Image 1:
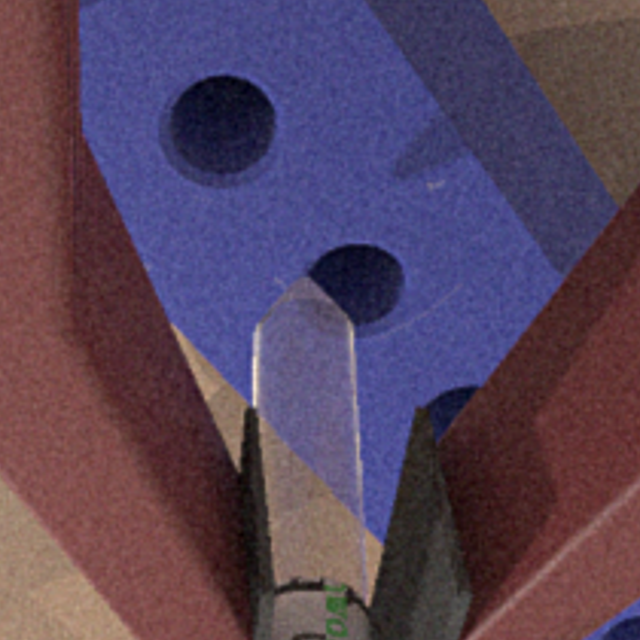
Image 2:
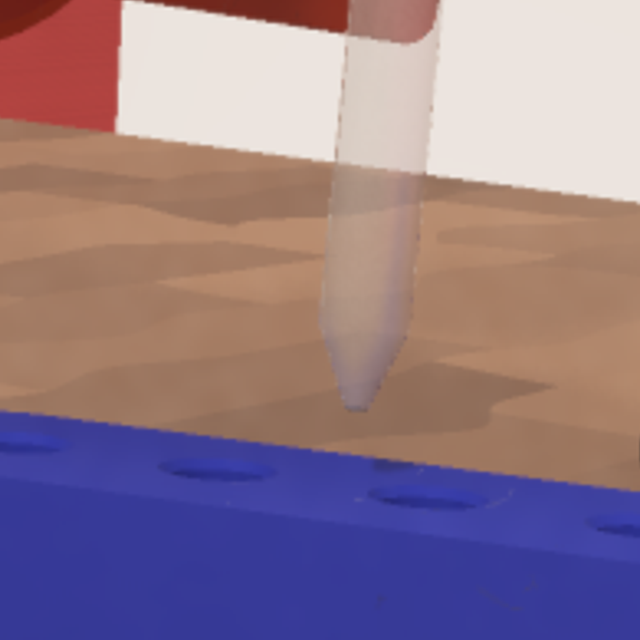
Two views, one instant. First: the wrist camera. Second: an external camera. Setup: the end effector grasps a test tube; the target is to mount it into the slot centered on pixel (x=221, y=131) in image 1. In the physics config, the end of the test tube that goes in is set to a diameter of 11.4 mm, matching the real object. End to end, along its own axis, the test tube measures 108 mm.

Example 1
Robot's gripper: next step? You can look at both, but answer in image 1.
Swing the test tube's back end 3° to the left, pivoting on its tip. Shift the test tube 11.6 mm to the left and 14.4 mm nearer to the camera. Then slide it straight in.
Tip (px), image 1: (302, 287)
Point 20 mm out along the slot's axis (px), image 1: (207, 224)
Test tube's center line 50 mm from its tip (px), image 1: (307, 590)
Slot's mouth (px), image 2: (217, 469)
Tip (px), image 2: (355, 409)
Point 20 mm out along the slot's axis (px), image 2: (226, 311)
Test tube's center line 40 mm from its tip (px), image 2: (388, 83)
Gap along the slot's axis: 9.9 mm
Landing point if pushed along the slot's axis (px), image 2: (351, 488)
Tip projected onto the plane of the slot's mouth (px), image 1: (305, 241)
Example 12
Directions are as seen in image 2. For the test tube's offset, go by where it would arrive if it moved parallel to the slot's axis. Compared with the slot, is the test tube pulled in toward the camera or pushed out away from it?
Pulled in
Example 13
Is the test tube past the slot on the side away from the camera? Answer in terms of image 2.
No
